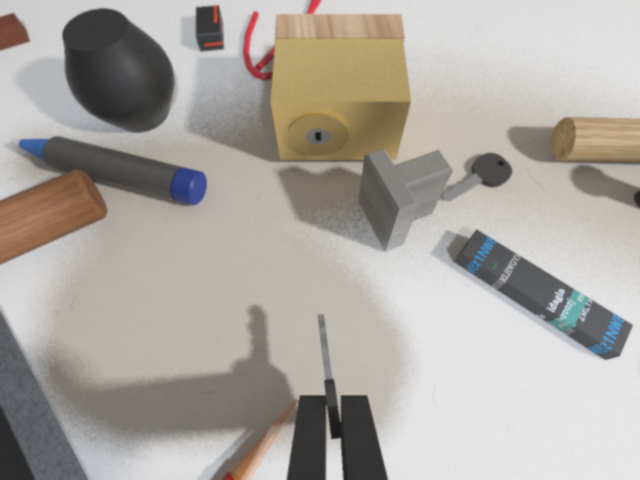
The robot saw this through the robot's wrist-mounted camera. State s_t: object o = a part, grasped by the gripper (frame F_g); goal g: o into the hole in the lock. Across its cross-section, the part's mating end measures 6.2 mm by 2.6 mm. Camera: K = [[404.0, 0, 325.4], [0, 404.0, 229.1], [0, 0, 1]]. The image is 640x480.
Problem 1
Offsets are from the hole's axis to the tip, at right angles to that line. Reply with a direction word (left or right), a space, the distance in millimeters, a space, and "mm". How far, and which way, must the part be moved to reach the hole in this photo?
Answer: left 2 mm
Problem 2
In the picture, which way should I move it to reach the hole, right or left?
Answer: left
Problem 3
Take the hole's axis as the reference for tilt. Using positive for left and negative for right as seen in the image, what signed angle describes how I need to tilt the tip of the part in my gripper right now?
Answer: -7.5°
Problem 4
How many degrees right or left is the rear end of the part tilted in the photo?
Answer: 7.5° right.
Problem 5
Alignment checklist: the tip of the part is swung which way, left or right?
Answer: left
